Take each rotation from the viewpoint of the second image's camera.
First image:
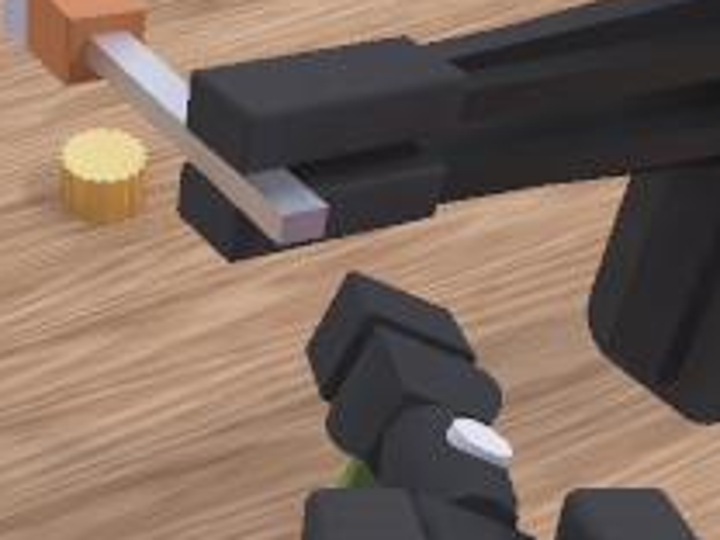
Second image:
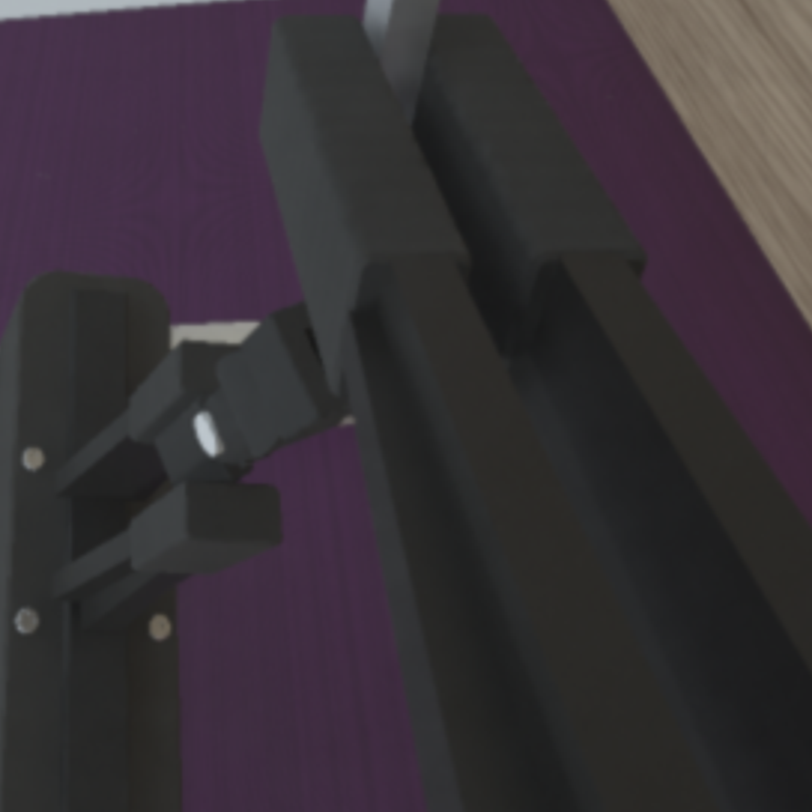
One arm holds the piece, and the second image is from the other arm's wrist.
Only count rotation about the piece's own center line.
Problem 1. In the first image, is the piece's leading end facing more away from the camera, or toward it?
Away

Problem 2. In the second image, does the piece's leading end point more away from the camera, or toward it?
Toward

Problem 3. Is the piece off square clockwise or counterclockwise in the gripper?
Counterclockwise
